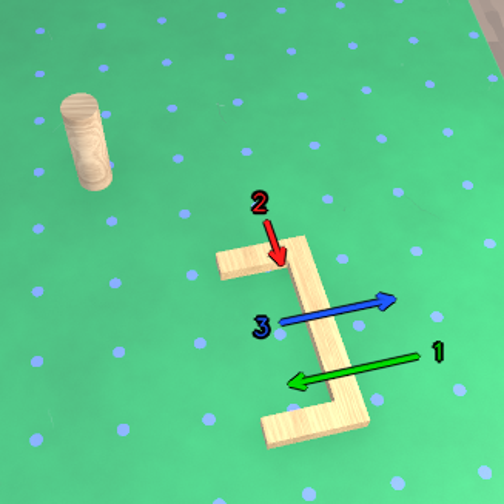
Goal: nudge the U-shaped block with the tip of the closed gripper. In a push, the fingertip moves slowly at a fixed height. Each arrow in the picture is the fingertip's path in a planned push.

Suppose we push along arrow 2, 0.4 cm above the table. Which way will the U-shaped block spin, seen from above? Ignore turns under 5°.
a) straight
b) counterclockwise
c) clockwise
a

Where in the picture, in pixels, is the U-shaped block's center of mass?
[302, 331]

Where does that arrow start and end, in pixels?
From [266, 222] to [281, 262]
